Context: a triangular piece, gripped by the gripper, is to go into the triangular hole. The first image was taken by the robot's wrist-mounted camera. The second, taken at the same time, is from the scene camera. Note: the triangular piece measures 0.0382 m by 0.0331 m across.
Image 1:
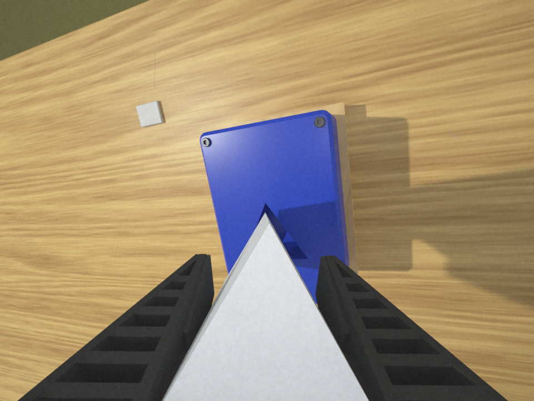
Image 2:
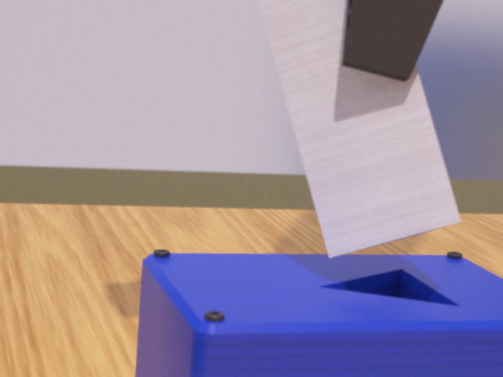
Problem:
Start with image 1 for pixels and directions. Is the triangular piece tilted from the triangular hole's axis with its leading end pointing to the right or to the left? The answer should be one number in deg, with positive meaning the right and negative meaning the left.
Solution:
-17.2

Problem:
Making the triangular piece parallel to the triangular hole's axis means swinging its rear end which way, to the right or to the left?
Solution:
left

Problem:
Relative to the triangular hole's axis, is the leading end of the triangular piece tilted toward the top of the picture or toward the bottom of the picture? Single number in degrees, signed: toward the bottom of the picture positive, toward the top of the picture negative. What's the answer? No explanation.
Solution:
17.4

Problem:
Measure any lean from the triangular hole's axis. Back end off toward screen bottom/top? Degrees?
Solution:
Toward screen top, 17.4°

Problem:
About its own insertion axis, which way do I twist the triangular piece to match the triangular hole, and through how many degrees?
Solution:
Counterclockwise, through 7.6 degrees.

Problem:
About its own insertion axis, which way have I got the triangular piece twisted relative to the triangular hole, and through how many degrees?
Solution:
Clockwise, through 7.6 degrees.

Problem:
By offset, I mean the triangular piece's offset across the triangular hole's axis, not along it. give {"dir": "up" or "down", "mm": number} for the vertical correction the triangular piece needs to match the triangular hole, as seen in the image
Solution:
{"dir": "up", "mm": 2}
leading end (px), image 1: (264, 254)
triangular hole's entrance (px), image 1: (271, 241)
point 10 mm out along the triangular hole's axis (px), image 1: (266, 248)
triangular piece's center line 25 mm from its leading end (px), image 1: (264, 265)
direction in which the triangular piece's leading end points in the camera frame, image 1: [-0.01, 0.02, 1.00]
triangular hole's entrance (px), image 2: (393, 286)
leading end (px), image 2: (403, 237)
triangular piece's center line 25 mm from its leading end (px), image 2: (379, 152)
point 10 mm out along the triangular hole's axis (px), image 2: (396, 252)
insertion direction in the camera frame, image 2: [-0.08, 0.98, 0.18]
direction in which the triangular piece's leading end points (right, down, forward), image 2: [0.26, 0.96, -0.09]
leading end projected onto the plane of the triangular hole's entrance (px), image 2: (398, 286)
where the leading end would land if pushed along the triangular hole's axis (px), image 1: (272, 243)
